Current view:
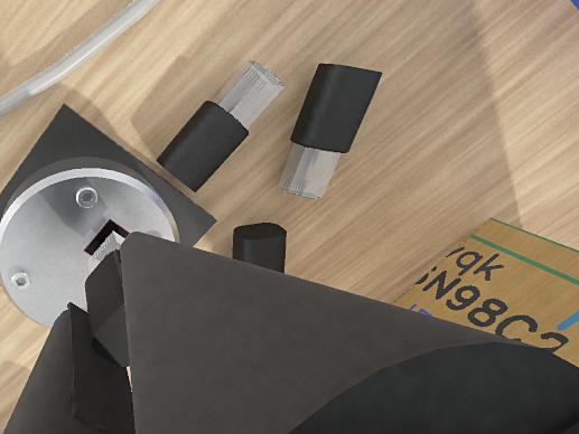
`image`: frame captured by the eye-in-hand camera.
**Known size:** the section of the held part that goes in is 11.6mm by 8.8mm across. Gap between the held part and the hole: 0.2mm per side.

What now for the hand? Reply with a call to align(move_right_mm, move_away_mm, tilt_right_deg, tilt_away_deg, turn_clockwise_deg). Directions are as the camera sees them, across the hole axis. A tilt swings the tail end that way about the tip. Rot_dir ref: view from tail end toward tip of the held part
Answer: align(0.0, 0.0, 0, 0, 0)
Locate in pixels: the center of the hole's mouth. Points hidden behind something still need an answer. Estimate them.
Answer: (106, 241)
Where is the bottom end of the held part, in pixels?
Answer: (109, 251)
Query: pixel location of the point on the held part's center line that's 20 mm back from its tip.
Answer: (118, 288)
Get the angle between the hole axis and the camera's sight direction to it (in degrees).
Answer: 26
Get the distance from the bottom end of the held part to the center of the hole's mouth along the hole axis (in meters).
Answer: 0.0067
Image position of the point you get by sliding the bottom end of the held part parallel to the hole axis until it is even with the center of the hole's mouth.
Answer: (106, 241)
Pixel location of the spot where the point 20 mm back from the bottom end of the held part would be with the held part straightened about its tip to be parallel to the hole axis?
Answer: (118, 288)
